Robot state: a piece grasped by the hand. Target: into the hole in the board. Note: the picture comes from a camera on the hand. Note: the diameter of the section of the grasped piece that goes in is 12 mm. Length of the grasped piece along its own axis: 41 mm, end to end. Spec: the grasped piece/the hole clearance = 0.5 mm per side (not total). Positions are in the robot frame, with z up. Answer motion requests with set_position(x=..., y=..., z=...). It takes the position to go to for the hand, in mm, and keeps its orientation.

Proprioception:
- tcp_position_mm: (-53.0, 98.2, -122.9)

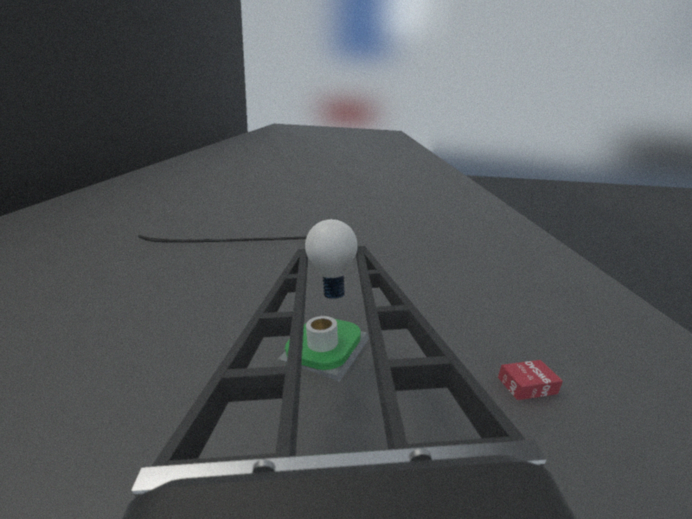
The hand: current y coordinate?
98.2 mm
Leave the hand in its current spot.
set_position(x=-53.0, y=98.2, z=-122.9)
